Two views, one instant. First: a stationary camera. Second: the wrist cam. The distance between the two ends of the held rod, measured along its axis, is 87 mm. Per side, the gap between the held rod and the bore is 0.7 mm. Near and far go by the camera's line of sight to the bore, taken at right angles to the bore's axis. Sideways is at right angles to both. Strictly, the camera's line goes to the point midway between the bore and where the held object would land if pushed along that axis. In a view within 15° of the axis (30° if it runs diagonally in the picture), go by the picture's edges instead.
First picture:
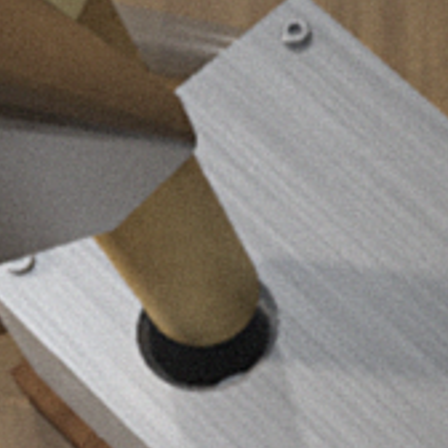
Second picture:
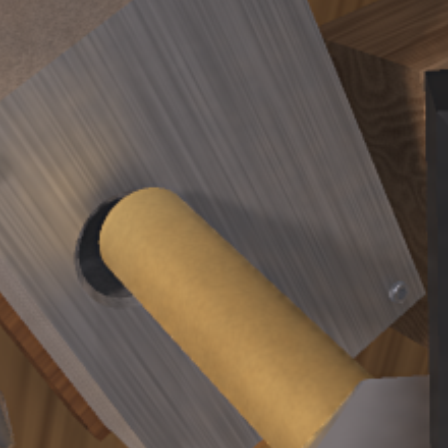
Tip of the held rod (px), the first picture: (203, 290)
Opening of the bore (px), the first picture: (207, 326)
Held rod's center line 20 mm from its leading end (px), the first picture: (169, 237)
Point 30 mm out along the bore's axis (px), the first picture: (156, 214)
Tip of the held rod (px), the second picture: (145, 233)
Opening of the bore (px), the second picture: (131, 250)
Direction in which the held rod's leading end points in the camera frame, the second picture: [-0.54, -0.57, 0.62]
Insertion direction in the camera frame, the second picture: [-0.58, -0.44, 0.69]
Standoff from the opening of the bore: 3 mm
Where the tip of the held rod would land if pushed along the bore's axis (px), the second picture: (135, 227)
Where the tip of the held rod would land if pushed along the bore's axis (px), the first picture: (207, 301)
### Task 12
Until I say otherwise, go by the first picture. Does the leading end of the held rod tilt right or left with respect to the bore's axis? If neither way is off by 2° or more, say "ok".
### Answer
Right
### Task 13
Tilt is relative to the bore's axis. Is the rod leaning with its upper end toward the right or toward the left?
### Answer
Its upper end is leaning toward the left.
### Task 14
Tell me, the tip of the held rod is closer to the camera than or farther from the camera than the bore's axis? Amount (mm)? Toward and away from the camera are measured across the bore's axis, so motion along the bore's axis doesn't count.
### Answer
4 mm farther
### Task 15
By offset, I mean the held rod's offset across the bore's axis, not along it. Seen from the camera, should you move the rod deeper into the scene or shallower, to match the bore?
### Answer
Shallower
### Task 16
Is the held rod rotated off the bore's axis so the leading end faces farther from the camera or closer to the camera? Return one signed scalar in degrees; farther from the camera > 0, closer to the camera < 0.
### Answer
8.0
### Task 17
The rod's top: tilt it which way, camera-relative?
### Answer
Away from the camera.
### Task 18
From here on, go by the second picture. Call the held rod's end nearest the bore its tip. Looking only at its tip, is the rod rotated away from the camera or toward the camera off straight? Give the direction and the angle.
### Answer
Toward the camera, 3.9°
